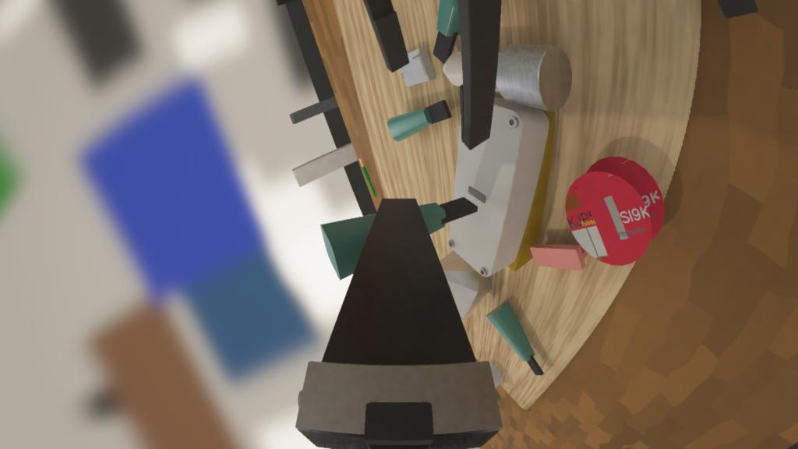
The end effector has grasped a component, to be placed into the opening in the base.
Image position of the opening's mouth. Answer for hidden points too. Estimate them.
[476, 194]

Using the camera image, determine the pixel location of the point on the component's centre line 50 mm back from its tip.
[396, 229]

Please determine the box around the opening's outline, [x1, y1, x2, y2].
[467, 185, 486, 204]

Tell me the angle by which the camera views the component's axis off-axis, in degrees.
54°

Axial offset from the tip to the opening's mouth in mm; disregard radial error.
6 mm

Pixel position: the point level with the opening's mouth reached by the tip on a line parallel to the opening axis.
[477, 201]

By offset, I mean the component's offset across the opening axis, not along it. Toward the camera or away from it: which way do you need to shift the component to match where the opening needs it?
Toward

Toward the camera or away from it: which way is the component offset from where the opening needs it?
Away

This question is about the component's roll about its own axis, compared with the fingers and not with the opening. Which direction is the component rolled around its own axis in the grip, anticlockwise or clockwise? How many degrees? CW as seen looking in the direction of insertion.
0°

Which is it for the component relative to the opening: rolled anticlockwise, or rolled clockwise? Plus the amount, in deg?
Anticlockwise, 1°

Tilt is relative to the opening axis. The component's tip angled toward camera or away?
toward
